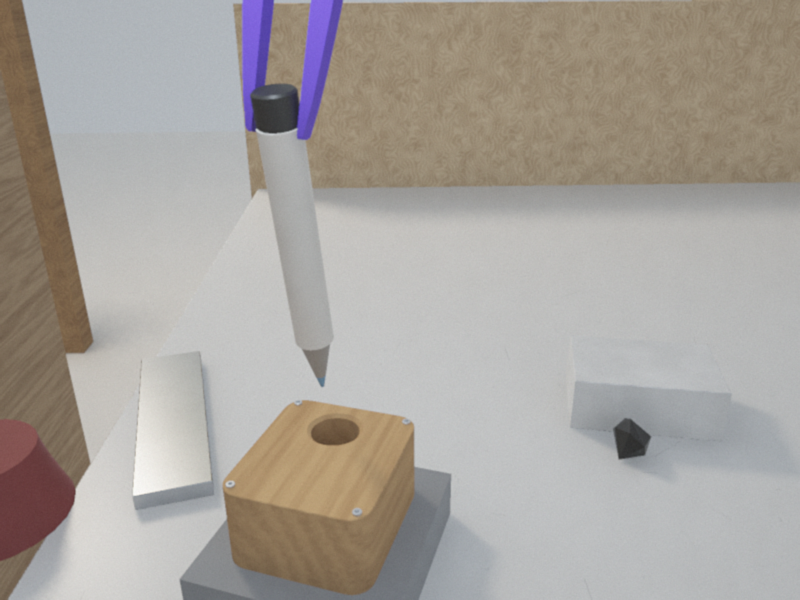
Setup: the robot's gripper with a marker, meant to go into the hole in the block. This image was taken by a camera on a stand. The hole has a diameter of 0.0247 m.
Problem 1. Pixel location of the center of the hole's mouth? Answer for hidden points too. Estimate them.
(335, 428)

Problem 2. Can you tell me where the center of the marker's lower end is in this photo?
(322, 386)

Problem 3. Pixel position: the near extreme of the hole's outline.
(336, 443)

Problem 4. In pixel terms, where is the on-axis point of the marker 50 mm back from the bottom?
(308, 301)

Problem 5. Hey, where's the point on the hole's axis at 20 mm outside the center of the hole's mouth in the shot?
(333, 394)

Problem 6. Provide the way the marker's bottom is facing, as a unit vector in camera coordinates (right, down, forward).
[0.07, 0.84, 0.54]

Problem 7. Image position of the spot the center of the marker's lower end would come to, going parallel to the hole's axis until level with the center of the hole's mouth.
(324, 425)

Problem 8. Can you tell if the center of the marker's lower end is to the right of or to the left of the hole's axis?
Left

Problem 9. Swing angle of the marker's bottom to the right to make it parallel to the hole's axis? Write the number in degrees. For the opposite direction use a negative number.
-5

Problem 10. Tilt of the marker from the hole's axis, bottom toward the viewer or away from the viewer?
Away

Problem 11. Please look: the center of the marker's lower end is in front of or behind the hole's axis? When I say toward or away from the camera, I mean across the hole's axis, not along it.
Behind

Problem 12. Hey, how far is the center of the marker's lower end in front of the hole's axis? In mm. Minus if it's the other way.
-3.8
